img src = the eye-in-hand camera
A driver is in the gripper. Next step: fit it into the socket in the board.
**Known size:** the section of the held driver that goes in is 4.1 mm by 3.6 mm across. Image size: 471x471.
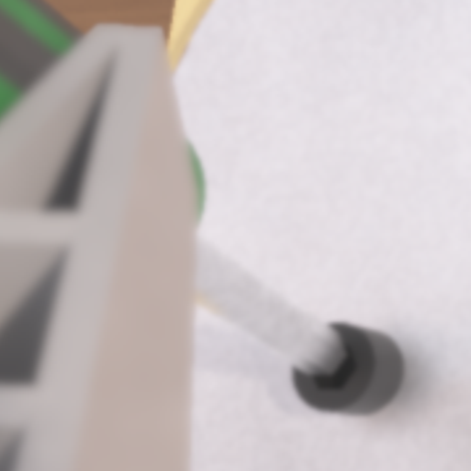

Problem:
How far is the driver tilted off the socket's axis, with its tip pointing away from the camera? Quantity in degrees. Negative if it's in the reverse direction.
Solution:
8
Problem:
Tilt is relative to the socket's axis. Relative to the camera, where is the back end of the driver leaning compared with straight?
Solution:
Toward the camera
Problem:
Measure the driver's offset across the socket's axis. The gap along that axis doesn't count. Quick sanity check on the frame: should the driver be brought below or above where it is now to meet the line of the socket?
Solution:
Below
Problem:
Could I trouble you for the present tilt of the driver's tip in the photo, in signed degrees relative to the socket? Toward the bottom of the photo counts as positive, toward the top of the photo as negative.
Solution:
+7°
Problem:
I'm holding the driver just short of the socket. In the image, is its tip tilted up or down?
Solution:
Down
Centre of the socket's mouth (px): [333, 366]
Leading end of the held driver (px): [323, 353]
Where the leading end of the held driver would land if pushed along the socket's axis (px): [334, 356]
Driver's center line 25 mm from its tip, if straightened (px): [166, 321]
